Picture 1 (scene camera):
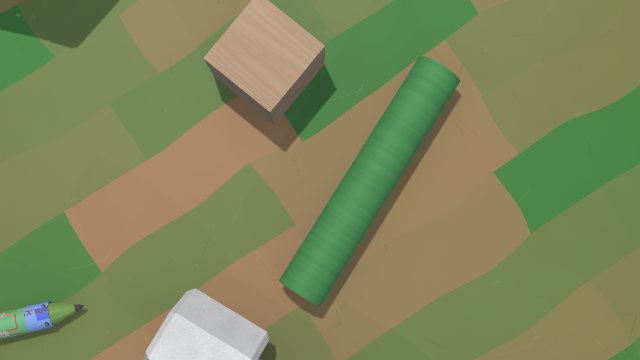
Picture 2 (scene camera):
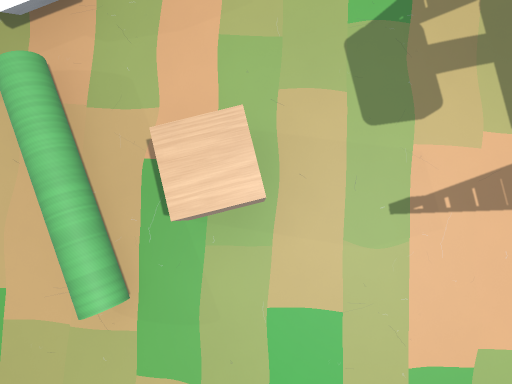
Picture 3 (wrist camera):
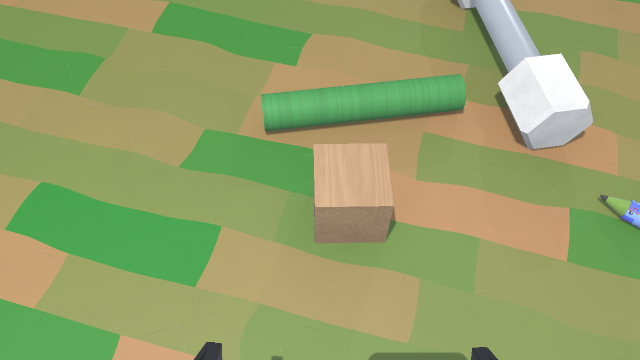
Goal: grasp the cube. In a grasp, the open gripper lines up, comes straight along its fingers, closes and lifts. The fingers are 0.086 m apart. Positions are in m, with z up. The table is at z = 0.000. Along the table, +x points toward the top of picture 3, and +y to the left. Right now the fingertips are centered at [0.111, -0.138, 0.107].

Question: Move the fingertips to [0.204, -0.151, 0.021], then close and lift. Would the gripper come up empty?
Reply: Yes.

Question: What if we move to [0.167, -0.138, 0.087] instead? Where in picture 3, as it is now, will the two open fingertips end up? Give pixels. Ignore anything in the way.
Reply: [242, 240] and [439, 243]

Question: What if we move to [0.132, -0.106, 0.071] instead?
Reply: [163, 331] and [366, 334]

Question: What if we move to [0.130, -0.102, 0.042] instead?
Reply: [168, 354] and [352, 358]

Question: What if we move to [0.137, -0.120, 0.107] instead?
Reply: [180, 286] and [410, 291]
